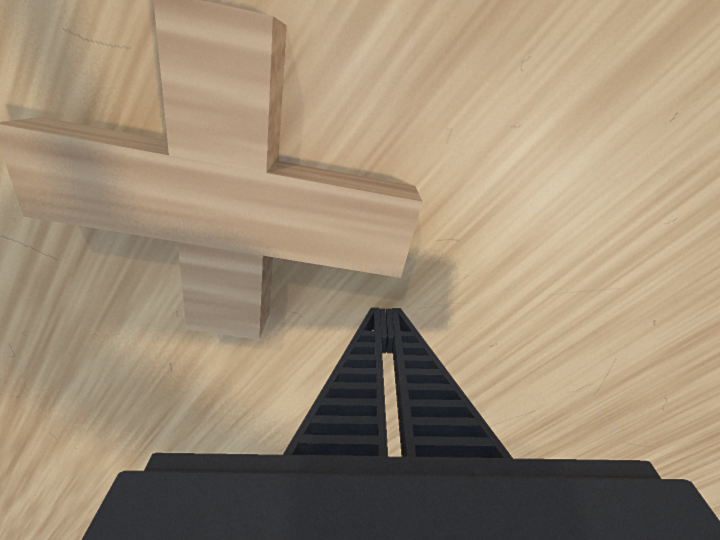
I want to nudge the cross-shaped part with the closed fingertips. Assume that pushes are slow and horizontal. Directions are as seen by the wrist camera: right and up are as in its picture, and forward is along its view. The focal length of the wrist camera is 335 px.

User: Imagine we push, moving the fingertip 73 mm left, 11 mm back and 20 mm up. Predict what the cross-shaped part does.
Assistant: It slides, and turns clockwise by about 35° (seen from above).
